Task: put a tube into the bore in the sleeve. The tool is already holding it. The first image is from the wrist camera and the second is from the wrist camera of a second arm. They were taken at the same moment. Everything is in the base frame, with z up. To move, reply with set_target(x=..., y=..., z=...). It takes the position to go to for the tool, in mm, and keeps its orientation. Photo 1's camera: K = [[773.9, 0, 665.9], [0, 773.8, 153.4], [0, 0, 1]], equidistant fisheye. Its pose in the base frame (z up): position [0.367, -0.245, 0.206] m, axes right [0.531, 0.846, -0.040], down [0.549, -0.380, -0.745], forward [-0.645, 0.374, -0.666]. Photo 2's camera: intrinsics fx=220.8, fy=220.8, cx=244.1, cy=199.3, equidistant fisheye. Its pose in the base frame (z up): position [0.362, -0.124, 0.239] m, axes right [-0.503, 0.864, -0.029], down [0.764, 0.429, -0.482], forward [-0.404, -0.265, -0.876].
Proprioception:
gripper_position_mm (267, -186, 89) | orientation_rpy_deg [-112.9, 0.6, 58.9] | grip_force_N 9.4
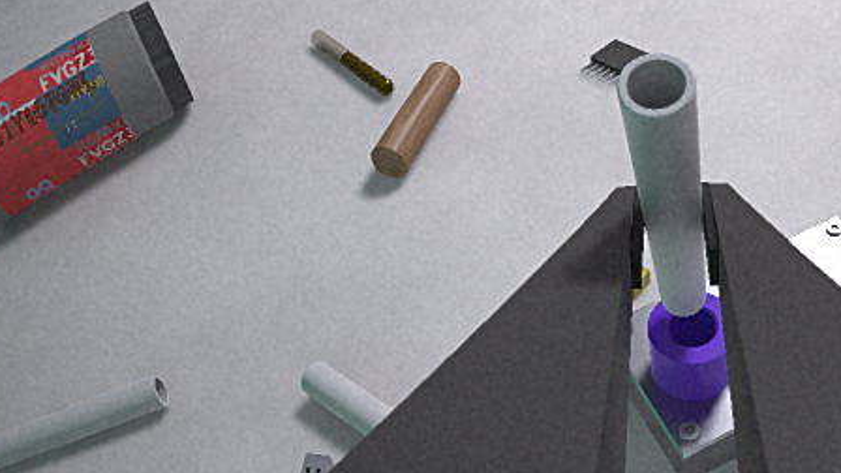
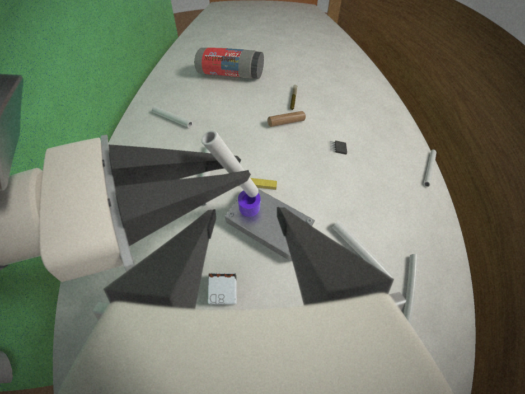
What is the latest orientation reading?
[-112.9, 0.6, 58.9]
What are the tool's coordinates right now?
(267, -186, 89)
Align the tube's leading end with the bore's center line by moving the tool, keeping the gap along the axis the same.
set_target(x=273, y=-187, z=89)
